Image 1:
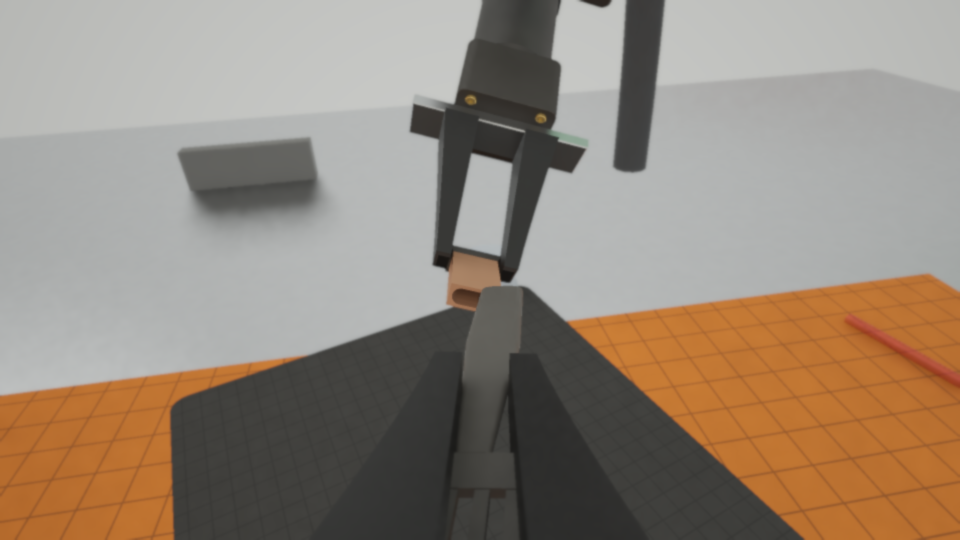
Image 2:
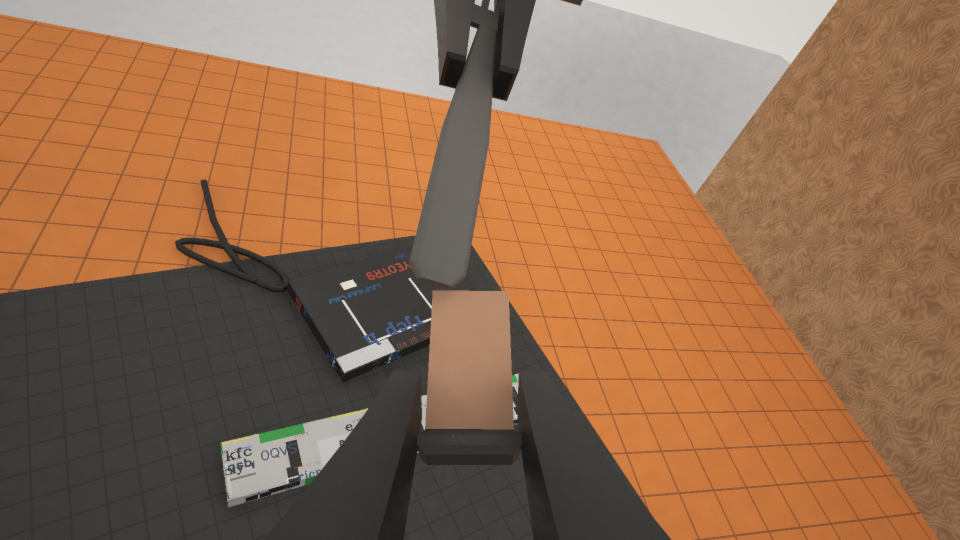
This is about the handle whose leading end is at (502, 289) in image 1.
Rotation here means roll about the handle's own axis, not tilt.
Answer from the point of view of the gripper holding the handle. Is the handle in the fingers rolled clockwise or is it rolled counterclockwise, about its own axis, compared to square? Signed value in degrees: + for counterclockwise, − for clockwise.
4

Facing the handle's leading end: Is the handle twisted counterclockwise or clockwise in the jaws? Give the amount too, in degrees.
4 deg clockwise

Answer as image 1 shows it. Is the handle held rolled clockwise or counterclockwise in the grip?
counterclockwise
